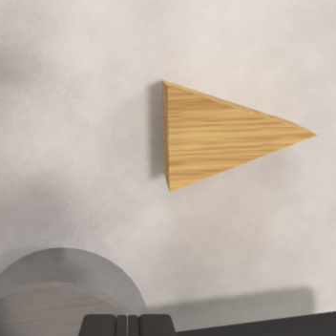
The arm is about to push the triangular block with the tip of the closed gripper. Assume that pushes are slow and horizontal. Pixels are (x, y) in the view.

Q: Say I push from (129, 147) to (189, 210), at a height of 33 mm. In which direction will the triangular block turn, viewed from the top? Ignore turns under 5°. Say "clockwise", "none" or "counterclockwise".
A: counterclockwise
